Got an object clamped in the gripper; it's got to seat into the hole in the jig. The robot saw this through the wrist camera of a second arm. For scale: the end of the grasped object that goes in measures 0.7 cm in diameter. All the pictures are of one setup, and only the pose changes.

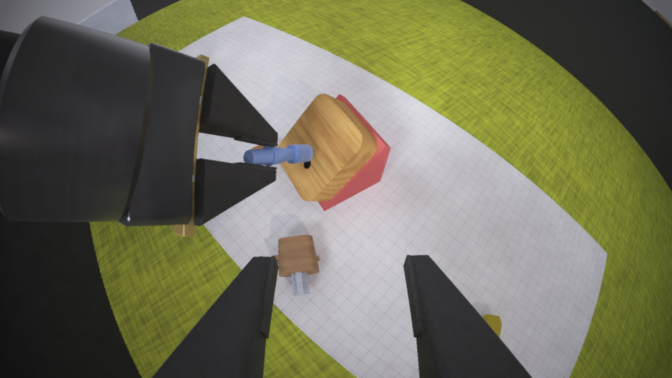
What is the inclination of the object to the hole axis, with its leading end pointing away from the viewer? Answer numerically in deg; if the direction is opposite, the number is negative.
6
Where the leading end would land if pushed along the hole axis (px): [312, 153]

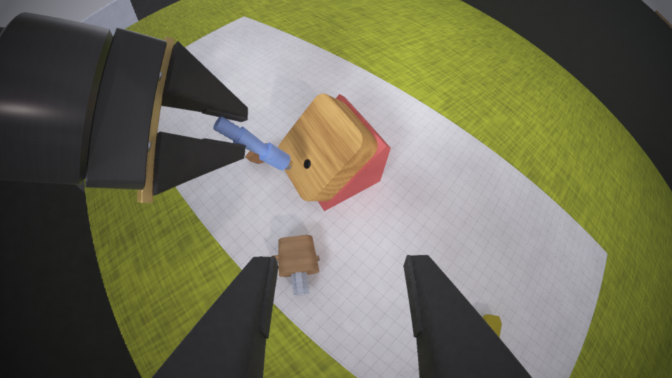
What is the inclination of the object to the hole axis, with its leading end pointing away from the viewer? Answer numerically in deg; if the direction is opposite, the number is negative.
-10
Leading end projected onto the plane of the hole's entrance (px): [307, 168]

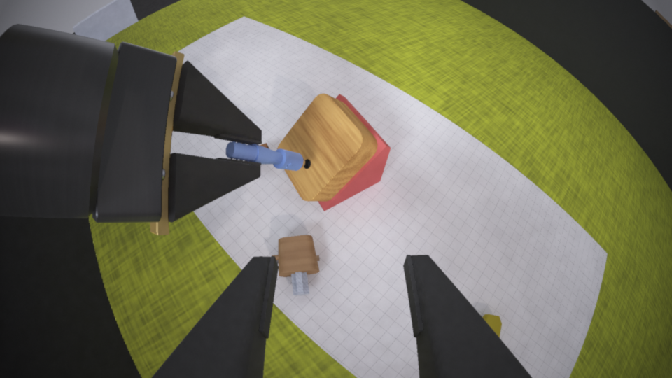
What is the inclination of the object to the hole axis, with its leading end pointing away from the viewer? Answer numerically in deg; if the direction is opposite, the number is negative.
1
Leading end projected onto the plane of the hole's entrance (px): [312, 164]

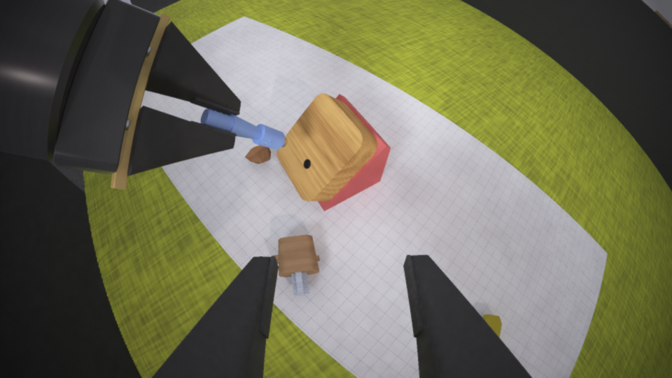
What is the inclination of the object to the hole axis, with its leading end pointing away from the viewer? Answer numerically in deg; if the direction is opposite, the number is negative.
-1
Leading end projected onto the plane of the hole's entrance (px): [311, 148]

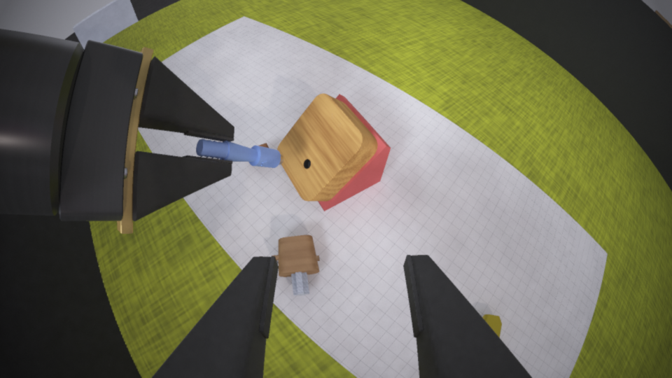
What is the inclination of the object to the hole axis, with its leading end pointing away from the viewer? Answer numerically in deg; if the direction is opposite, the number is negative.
0
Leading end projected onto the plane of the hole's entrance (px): [307, 164]

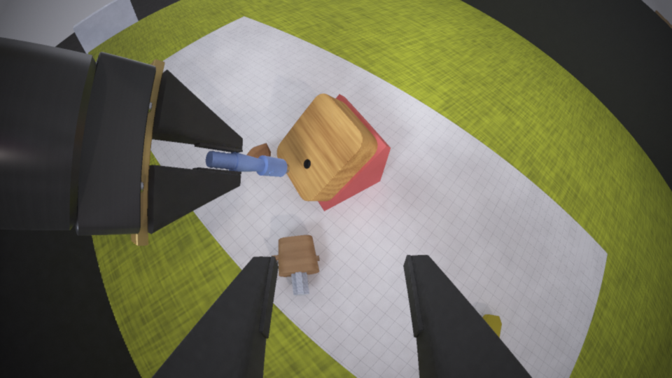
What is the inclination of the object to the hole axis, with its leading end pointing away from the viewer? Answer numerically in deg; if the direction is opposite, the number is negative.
0
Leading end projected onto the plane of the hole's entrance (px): [306, 171]

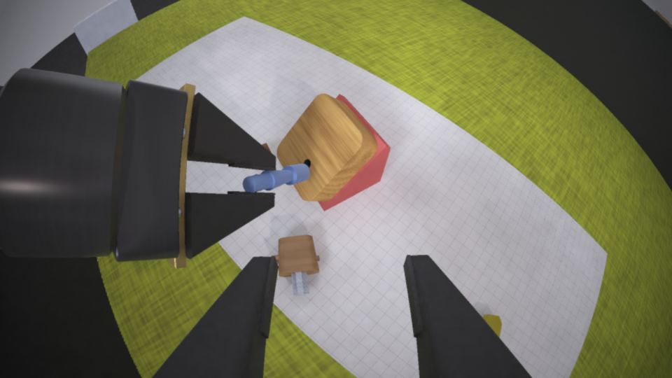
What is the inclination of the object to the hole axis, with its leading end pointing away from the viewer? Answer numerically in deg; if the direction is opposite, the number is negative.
11
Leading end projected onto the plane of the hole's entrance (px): [311, 171]

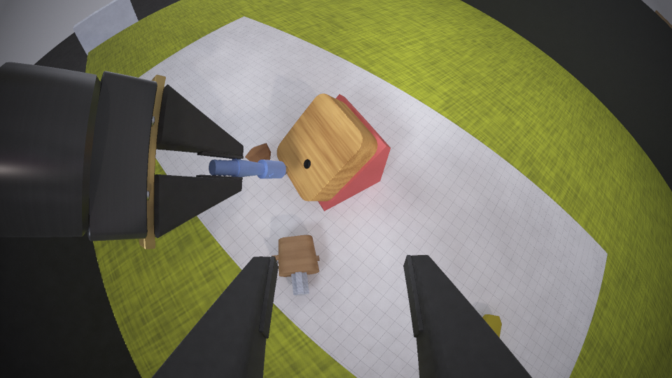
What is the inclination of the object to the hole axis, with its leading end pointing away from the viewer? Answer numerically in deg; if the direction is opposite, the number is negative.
1
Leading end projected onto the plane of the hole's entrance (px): [299, 171]
